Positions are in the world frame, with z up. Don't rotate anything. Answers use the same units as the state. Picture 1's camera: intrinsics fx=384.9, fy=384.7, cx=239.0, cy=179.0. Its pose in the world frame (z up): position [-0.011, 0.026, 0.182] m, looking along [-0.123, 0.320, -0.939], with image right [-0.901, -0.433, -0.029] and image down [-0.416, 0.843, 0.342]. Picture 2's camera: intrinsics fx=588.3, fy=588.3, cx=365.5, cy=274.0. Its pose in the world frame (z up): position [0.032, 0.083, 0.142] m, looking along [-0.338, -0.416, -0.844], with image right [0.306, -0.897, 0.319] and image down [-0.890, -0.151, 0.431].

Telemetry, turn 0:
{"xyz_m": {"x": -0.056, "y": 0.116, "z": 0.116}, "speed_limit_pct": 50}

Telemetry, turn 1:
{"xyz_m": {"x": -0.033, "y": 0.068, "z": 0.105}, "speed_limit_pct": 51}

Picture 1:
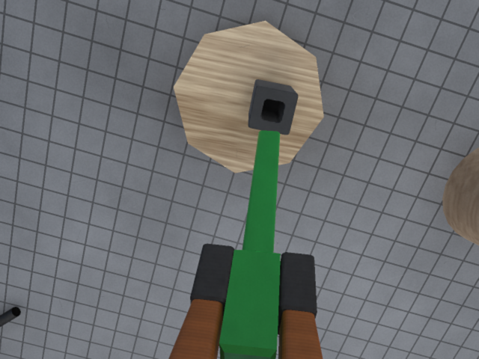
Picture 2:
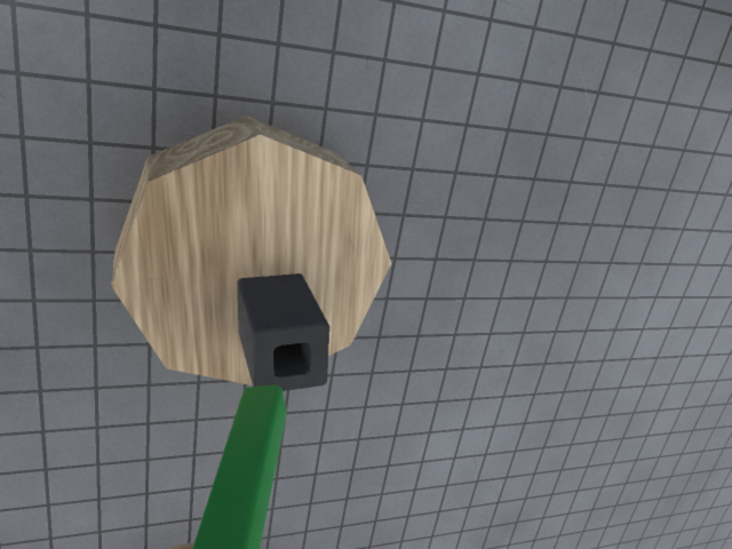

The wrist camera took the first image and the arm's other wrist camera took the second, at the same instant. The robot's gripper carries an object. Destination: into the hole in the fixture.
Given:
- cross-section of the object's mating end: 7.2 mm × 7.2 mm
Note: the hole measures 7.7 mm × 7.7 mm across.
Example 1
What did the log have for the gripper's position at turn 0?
{"x": -0.056, "y": 0.116, "z": 0.116}
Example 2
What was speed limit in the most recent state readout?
51%
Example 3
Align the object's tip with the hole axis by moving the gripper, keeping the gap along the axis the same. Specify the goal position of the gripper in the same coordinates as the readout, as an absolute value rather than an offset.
{"x": -0.031, "y": 0.061, "z": 0.105}
